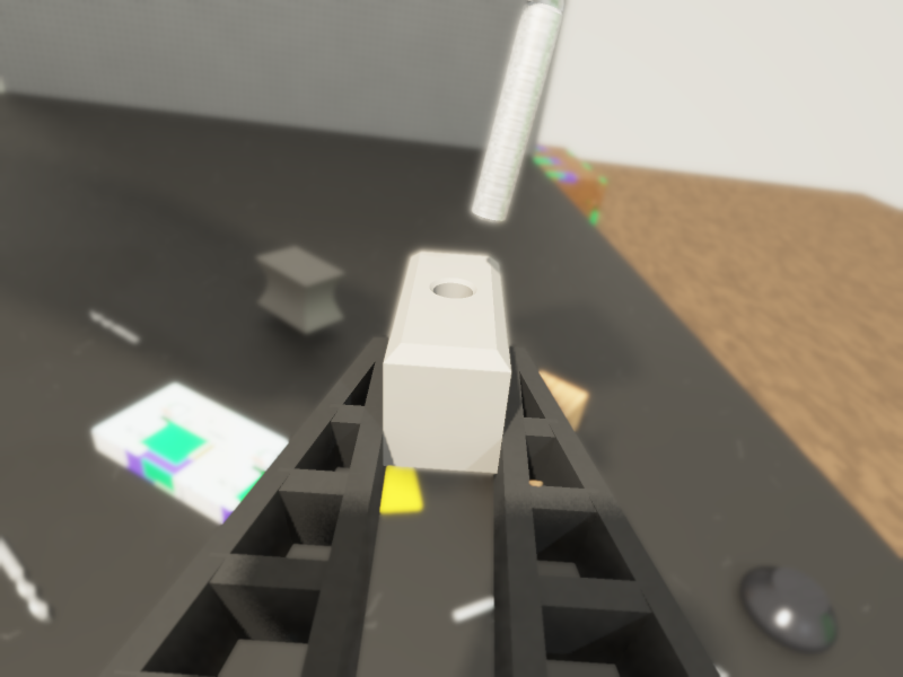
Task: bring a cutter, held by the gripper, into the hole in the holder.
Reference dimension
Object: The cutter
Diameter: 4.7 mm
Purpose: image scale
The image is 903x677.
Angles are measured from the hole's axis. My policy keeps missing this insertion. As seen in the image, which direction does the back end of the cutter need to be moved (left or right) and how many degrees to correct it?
Left, 10 degrees
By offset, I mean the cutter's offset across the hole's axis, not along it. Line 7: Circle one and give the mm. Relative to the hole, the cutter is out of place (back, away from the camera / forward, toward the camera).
Back, away from the camera, 3.5 mm
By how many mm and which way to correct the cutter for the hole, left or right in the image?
3.7 mm left
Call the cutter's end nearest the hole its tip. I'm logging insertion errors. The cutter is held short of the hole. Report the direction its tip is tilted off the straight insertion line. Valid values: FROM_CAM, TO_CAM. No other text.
TO_CAM
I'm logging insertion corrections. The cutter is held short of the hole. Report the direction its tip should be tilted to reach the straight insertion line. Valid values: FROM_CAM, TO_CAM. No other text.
FROM_CAM
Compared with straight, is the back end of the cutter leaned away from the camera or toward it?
Away from the camera
